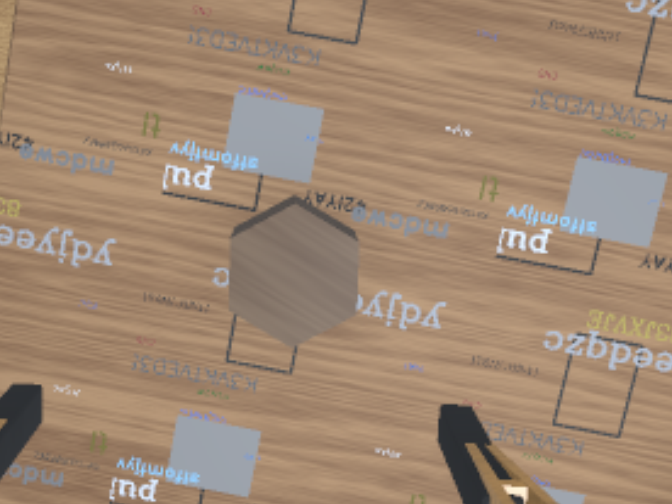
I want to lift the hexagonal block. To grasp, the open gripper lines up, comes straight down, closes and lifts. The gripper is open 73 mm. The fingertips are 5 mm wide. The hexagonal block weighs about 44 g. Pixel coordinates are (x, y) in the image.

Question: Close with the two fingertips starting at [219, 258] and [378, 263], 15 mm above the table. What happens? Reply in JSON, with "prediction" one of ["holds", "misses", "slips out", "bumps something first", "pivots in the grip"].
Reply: {"prediction": "holds"}
